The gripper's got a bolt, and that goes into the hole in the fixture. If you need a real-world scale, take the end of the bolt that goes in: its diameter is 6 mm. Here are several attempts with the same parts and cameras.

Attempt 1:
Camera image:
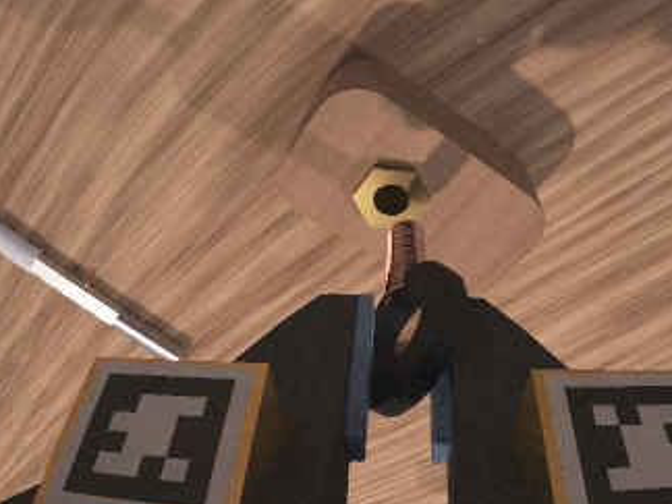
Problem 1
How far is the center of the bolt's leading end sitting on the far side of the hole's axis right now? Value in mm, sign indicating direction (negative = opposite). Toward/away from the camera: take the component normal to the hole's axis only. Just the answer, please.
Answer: 2.5
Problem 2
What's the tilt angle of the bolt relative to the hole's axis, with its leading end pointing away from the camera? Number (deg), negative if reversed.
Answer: 0
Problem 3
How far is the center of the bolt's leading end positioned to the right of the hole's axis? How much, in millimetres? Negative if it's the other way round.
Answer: 2.8

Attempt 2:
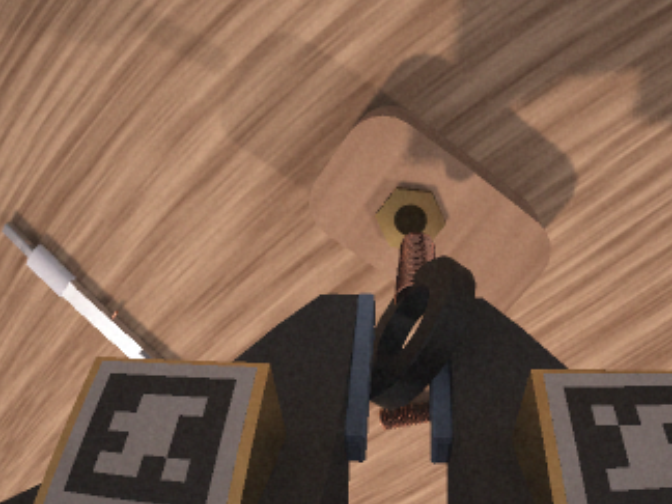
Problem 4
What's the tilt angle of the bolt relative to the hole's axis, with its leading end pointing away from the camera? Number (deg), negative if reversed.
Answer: -7
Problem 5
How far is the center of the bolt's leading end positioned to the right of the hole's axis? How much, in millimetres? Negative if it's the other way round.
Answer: 1.8

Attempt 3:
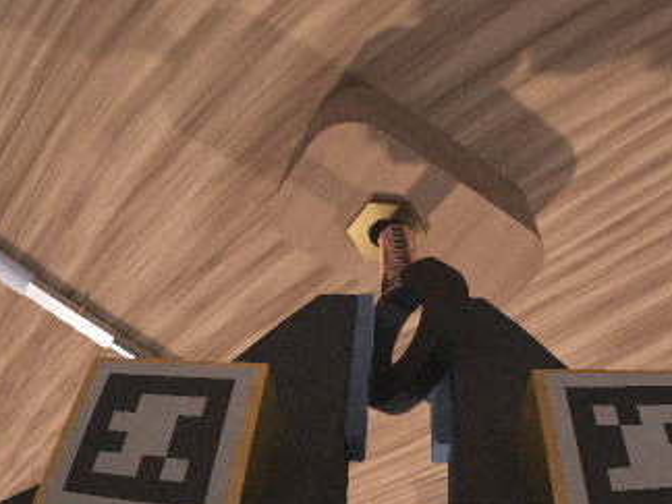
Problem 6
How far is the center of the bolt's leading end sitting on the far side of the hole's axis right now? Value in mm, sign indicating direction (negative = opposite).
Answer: -0.1
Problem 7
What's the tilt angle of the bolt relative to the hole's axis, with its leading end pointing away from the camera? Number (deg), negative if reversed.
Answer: 3
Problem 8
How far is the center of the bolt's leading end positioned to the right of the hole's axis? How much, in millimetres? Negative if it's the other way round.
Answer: 1.6

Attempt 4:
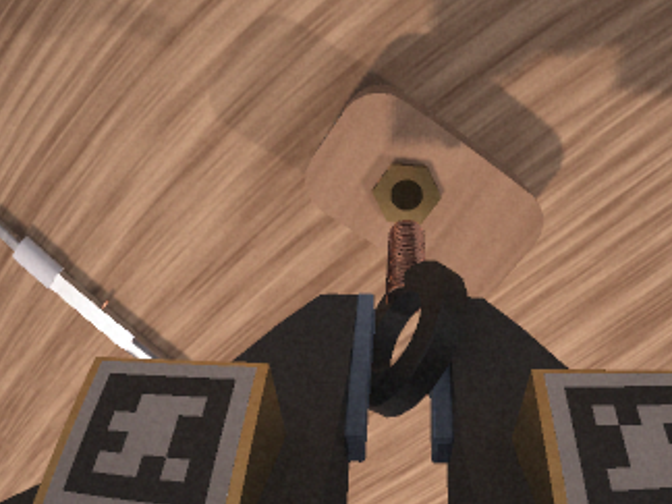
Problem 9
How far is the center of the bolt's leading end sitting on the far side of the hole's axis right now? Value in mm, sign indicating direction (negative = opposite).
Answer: 1.2
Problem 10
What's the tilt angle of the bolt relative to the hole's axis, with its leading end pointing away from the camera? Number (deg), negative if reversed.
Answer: -14
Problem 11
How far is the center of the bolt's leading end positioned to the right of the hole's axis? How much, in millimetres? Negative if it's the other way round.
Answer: -0.5

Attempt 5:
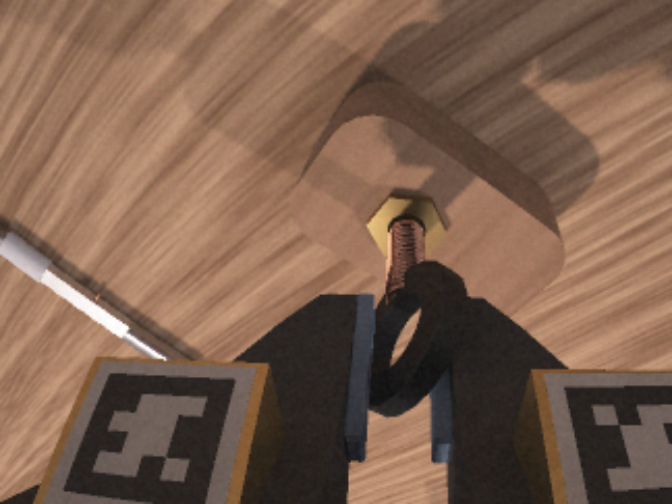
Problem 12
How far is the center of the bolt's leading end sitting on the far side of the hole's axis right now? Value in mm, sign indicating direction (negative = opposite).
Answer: 0.2
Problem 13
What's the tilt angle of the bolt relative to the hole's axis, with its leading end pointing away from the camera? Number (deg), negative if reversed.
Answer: 0
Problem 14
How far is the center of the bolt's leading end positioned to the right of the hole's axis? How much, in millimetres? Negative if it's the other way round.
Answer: 0.0

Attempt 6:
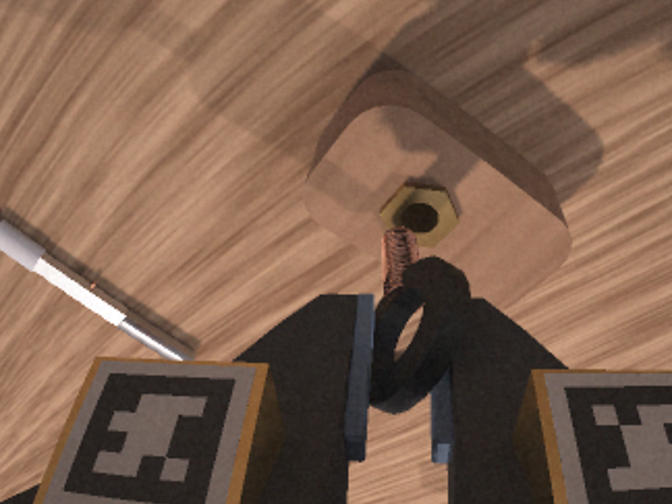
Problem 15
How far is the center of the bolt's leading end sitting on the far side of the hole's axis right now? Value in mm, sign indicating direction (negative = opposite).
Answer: 2.6
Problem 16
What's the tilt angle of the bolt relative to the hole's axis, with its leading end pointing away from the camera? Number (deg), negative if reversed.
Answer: 7
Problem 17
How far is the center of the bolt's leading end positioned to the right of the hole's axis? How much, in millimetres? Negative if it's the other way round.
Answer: -3.5

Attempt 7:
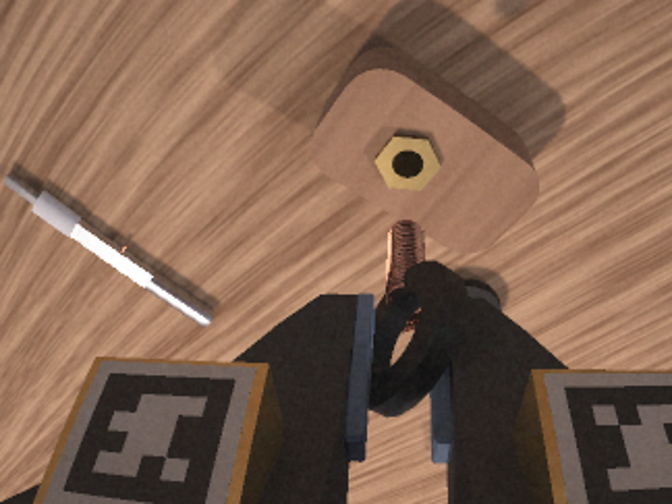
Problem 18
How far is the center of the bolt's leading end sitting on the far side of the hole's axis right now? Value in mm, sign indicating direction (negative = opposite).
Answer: 0.0
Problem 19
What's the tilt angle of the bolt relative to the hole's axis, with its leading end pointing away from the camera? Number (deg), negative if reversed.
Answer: 0
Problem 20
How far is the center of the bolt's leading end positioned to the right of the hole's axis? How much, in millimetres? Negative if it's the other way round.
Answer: 0.0
